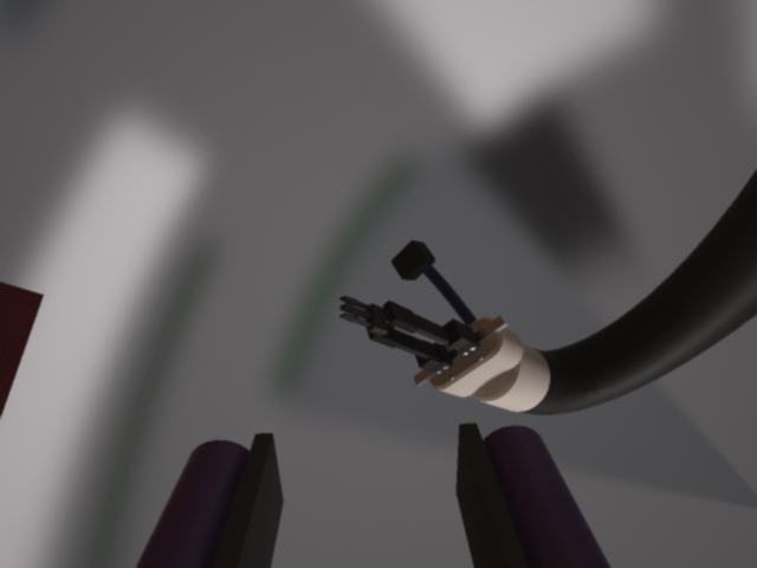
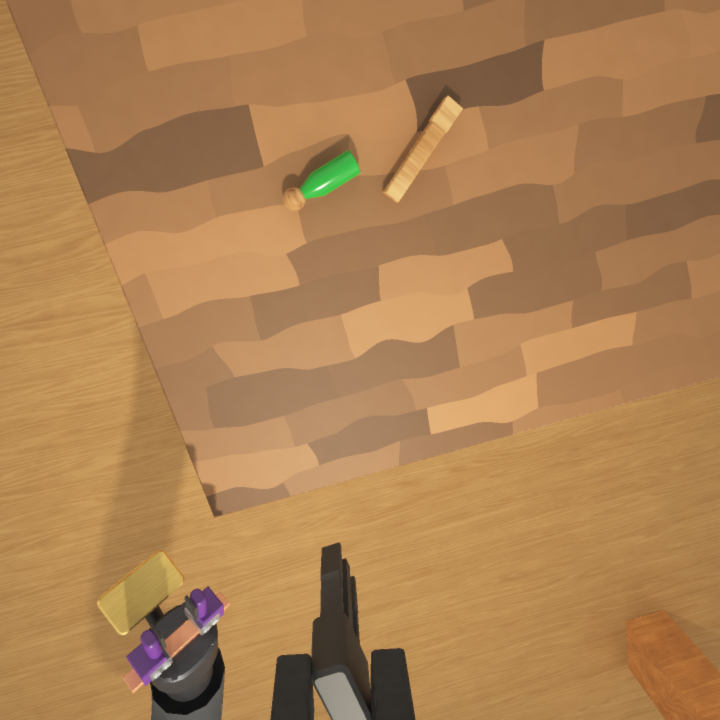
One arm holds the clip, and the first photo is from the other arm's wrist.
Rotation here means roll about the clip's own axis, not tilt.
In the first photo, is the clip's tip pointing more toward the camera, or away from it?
Toward

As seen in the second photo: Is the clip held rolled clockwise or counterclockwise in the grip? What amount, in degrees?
Counterclockwise, 18°

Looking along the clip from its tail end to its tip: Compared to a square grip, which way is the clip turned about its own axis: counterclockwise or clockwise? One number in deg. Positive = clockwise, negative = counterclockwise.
-18

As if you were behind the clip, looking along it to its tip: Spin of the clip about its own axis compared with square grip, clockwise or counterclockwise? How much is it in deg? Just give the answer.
Counterclockwise, 18°

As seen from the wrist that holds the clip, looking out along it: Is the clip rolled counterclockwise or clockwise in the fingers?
Counterclockwise
